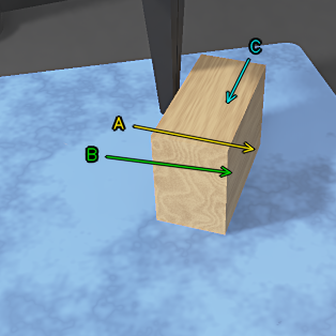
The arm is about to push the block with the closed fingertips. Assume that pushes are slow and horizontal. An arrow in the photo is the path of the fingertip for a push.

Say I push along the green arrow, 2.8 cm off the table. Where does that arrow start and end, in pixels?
From (106, 156) to (230, 172)

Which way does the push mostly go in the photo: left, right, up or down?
right

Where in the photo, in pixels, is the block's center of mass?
(212, 140)

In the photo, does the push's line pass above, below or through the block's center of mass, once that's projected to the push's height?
Below it

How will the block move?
It slides, and turns counterclockwise by about 40° (seen from above).
